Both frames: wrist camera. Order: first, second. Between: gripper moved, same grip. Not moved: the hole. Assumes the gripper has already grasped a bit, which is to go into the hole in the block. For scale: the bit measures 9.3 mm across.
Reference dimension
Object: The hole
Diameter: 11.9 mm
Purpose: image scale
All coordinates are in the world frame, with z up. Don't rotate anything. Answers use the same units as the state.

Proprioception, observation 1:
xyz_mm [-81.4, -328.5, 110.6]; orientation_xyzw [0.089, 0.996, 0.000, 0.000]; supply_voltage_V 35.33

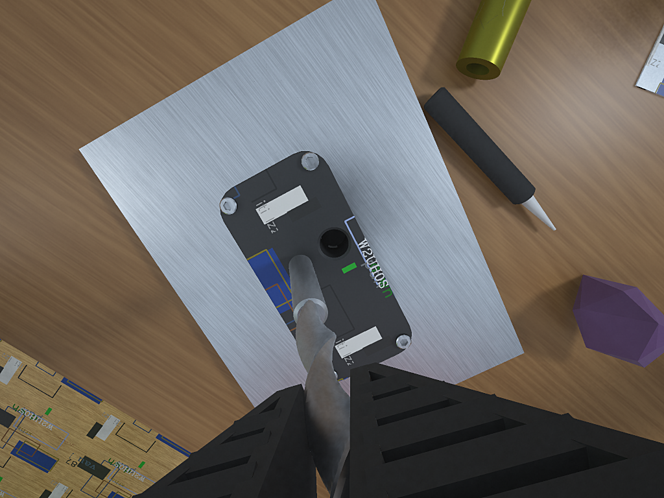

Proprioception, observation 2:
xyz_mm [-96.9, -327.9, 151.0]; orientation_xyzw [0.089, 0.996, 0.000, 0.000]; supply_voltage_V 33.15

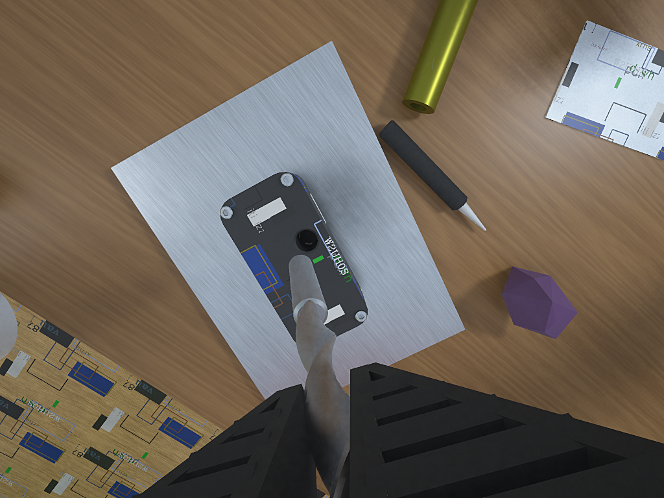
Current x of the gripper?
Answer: -96.9
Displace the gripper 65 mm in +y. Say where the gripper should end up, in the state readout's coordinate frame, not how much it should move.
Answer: [-96.9, -262.9, 151.0]
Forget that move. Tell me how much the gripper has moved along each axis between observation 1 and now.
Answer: [-15.5, 0.6, 40.4]
